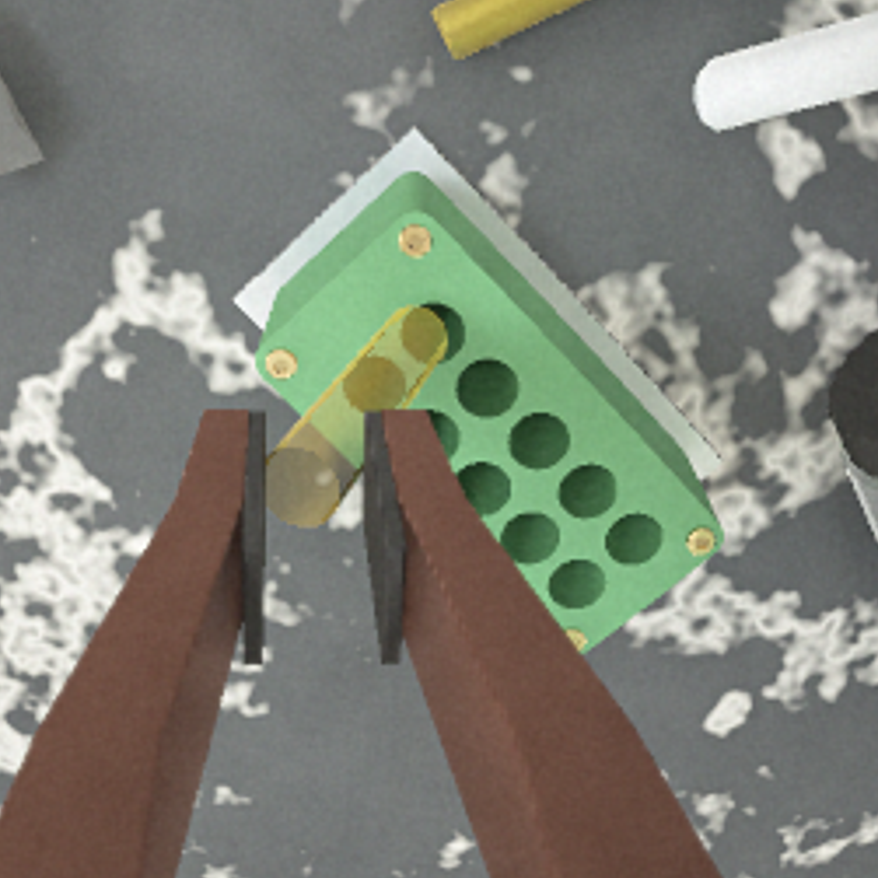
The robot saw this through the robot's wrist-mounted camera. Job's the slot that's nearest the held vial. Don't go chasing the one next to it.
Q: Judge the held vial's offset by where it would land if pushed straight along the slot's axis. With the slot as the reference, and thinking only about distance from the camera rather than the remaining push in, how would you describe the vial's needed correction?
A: Further from the camera
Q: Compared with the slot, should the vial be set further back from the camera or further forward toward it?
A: Further back
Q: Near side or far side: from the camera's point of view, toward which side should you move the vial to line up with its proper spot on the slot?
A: Far side
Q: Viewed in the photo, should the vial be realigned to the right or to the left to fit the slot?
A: Right
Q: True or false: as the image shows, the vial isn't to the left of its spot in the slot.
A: False
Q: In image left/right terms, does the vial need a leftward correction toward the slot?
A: No
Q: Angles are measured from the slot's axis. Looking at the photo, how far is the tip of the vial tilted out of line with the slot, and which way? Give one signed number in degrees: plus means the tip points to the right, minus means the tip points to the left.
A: 15°
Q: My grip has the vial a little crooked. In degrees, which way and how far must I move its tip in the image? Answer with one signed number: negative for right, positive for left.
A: 15°
